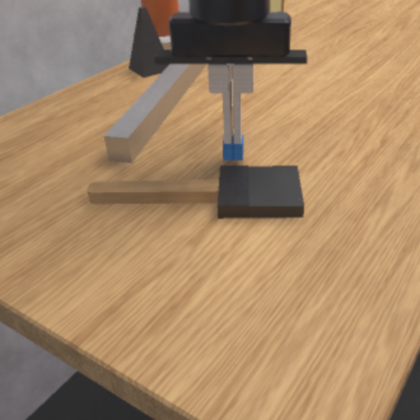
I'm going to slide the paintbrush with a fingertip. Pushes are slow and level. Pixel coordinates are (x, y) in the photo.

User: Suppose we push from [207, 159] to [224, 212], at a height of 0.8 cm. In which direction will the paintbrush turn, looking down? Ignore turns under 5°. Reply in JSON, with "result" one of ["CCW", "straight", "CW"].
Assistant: {"result": "CCW"}
